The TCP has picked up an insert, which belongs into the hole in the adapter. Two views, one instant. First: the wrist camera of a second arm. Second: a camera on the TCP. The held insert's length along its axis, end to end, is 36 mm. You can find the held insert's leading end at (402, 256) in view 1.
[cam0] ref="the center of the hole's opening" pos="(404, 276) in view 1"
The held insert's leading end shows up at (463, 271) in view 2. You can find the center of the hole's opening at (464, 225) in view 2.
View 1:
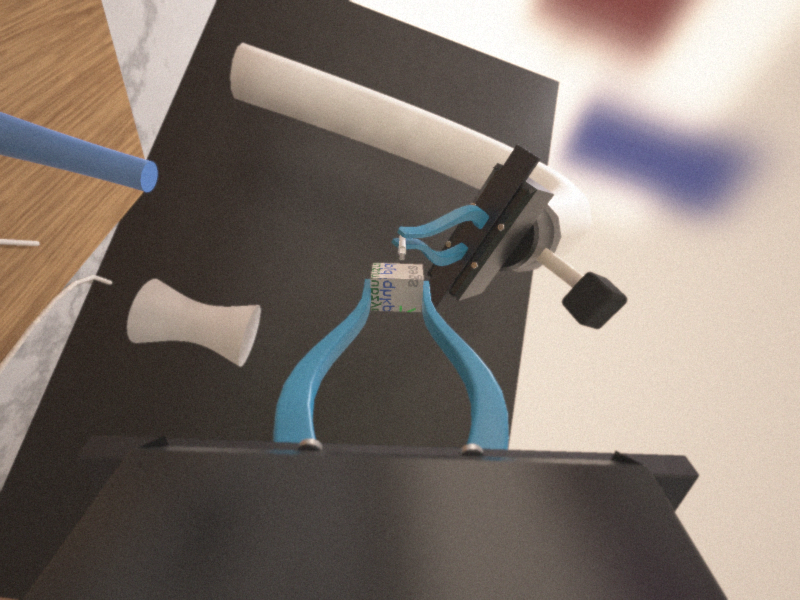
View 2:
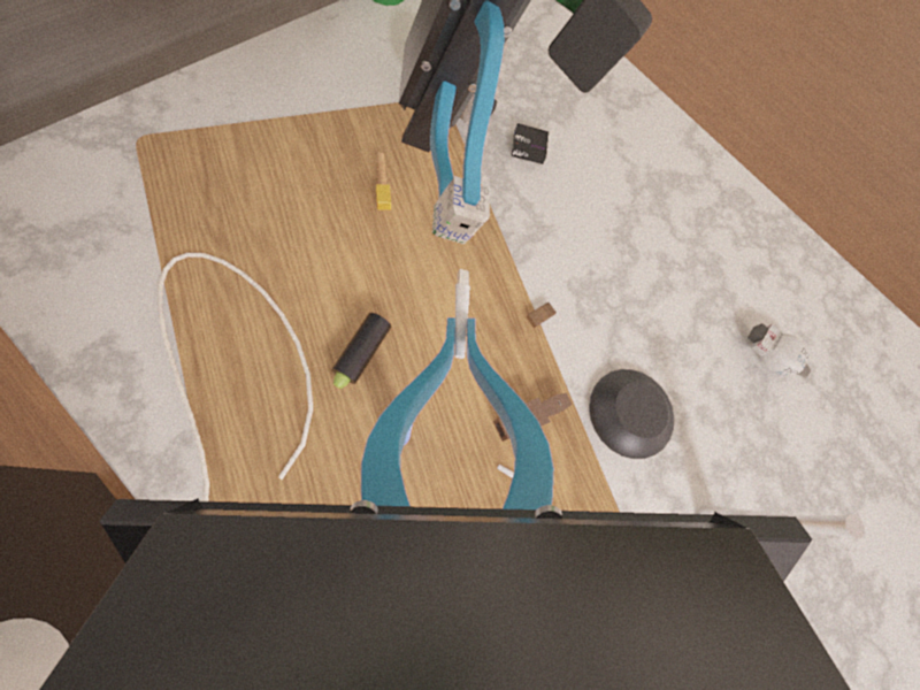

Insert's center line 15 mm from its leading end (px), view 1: (402, 244)
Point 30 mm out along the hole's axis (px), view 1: (404, 250)
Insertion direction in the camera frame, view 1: [-0.01, 0.51, -0.86]
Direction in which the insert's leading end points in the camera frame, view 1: [-0.01, 0.51, -0.86]
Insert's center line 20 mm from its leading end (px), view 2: (461, 317)
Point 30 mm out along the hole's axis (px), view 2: (462, 292)
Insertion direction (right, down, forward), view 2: [0.04, -0.94, 0.33]
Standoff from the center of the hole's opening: 20.1 mm
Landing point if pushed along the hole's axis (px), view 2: (464, 228)
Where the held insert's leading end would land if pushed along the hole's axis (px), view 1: (401, 275)
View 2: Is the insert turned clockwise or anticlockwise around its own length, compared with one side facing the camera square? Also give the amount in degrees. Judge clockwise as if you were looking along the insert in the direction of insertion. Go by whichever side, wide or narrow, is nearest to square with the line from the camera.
Can't tell exactly from this view: somewhere between 57° clockwise and 7° clockwise. A closer look or another angle would help.
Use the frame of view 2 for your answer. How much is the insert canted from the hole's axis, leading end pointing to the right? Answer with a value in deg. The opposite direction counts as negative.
0
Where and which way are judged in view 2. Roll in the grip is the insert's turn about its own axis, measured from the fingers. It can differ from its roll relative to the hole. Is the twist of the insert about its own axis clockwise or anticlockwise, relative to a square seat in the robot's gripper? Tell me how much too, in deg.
Unclear from this view: probably between 41° clockwise and 11° clockwise. A closer look or another angle would help.
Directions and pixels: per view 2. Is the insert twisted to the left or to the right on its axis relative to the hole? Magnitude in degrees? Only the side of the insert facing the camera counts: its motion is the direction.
Hard to tell from this view: somewhere between 3° left and 26° right. A closer look or another angle would help.
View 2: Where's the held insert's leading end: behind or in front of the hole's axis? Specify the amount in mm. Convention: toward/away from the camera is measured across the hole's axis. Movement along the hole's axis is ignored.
1.6 mm behind
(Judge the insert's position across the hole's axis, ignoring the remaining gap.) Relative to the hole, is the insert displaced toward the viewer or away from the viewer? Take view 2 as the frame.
Away from the viewer
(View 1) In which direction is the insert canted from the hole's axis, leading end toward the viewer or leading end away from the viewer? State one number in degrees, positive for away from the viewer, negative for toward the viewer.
0
